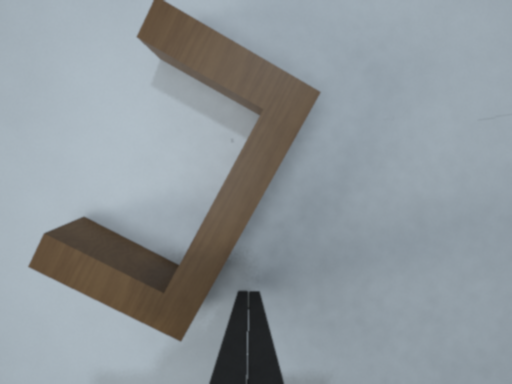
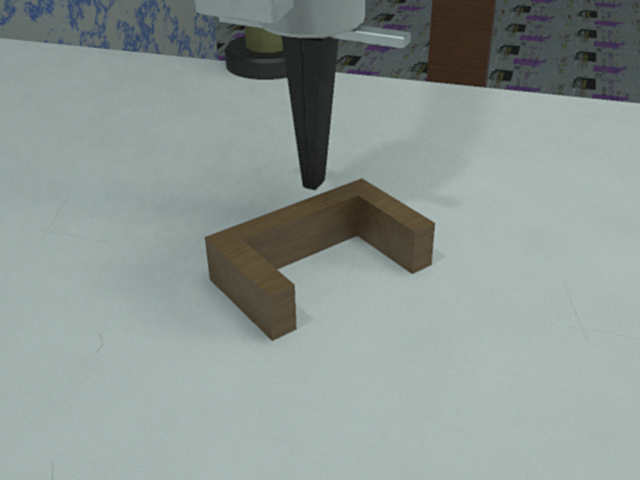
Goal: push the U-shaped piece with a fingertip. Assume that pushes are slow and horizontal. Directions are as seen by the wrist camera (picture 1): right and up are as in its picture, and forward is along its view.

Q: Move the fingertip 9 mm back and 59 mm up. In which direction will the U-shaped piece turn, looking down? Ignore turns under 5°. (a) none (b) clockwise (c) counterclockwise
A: c

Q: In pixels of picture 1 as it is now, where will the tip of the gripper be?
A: (248, 168)

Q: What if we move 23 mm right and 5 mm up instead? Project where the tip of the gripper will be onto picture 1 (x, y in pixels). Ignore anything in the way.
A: (300, 294)

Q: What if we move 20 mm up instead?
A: (248, 259)

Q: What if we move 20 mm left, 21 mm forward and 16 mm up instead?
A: (209, 259)
